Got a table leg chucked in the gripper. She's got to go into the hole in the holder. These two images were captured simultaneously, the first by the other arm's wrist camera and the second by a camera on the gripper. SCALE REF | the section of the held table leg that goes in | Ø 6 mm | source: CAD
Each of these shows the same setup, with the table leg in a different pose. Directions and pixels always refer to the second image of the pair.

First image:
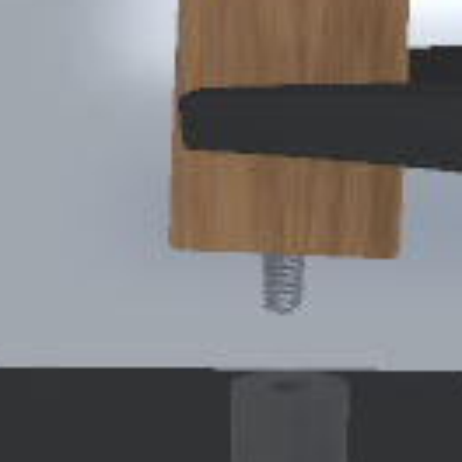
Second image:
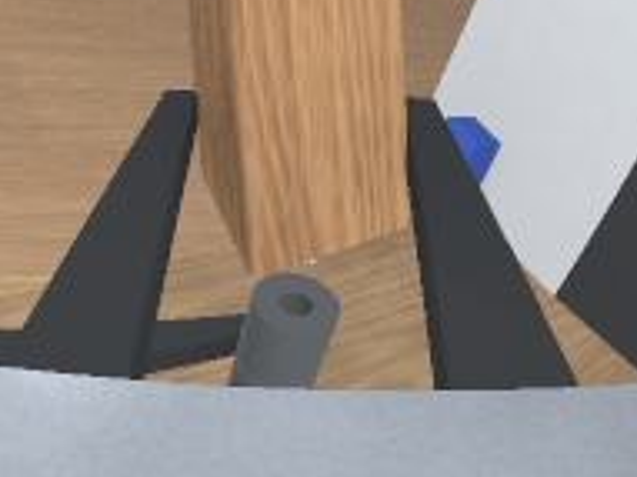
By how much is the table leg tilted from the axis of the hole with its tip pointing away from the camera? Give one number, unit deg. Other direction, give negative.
12
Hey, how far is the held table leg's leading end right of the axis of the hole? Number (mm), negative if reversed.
-1.1
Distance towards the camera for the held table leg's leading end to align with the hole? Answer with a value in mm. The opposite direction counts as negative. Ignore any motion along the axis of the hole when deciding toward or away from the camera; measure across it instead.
0.8
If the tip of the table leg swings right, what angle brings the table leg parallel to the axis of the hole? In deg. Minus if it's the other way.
-13
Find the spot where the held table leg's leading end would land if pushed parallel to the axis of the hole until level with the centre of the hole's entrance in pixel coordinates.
x=291, y=298
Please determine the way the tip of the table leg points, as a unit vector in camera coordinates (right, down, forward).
[0.08, 0.82, 0.56]
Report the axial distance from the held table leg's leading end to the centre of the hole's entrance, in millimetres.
12.2

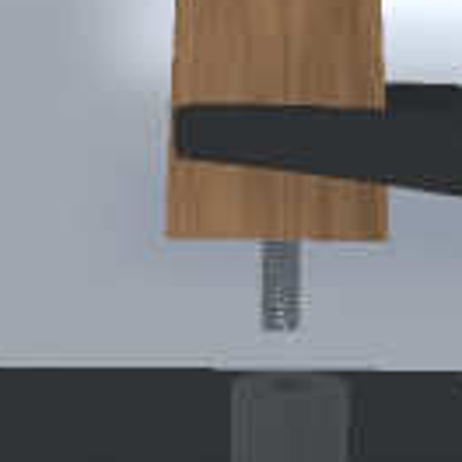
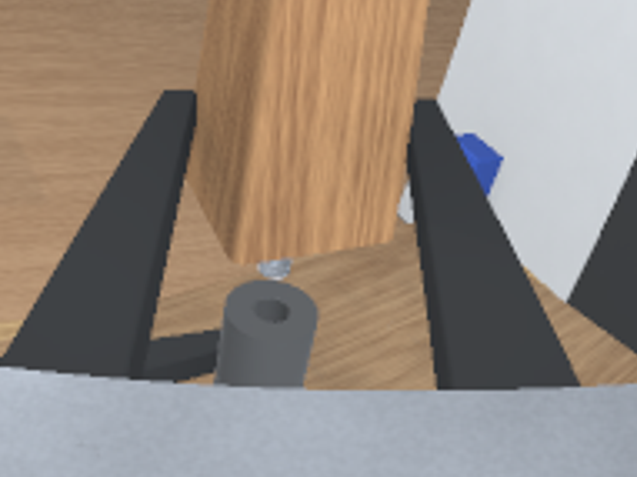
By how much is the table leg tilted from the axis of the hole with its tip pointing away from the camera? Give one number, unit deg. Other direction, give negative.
1
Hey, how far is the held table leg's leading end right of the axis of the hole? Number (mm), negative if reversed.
-0.9
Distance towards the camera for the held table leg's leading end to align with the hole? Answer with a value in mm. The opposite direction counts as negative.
1.1
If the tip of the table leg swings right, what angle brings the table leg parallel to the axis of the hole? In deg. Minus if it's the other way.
-1
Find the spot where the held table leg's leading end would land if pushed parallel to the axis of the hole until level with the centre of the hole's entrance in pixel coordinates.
x=267, y=305
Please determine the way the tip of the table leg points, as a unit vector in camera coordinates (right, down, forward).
[-0.11, 0.91, 0.41]
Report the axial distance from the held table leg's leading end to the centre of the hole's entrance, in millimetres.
8.7
